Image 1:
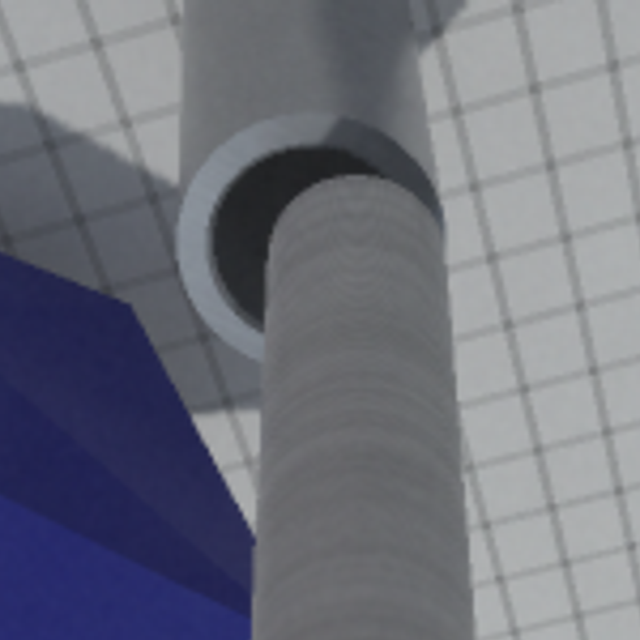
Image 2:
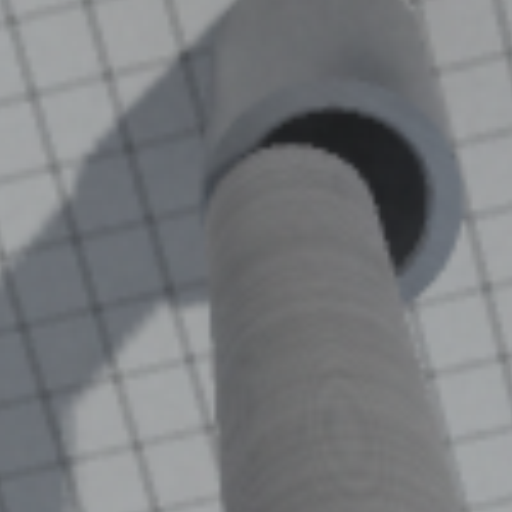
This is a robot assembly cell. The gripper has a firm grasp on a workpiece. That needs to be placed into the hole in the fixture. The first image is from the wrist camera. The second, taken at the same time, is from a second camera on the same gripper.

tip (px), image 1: (357, 263)
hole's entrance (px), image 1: (312, 248)
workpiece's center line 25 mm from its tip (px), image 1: (359, 417)
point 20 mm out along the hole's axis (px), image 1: (319, 365)
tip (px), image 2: (291, 227)
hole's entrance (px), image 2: (332, 204)
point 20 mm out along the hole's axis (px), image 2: (339, 279)
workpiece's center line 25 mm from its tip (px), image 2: (308, 328)
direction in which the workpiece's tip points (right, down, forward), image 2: [-0.02, -0.29, 0.96]
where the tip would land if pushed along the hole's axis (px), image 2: (290, 212)
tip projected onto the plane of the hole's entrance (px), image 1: (354, 239)

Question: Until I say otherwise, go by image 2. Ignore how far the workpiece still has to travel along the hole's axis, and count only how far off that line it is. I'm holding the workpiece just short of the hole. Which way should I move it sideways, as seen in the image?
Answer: Right.

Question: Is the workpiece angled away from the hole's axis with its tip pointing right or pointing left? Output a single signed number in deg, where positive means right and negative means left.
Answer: -2
